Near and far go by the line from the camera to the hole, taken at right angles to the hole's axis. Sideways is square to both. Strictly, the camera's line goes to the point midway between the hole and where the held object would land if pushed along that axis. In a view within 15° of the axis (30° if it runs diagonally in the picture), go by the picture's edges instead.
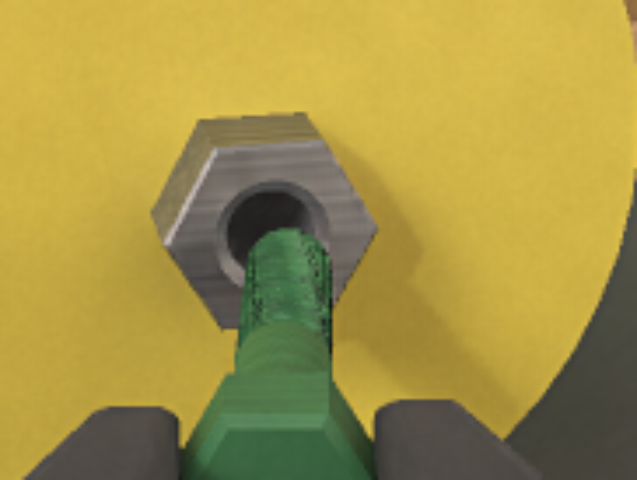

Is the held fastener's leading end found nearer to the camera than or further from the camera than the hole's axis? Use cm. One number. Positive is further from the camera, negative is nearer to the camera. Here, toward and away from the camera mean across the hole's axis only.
0.09

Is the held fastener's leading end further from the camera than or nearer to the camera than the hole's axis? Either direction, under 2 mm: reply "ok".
ok

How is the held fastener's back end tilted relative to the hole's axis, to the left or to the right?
Left

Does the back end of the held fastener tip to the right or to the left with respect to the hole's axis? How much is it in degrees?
Left, 10°
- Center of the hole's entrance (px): [272, 238]
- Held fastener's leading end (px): [288, 268]
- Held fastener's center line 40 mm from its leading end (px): [279, 458]
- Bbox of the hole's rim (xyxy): [228, 194, 316, 280]
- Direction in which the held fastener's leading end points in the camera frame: [0.01, -0.44, 0.90]
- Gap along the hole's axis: 0.62 cm
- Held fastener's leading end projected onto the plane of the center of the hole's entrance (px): [276, 246]
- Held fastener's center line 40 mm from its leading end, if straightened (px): [390, 451]
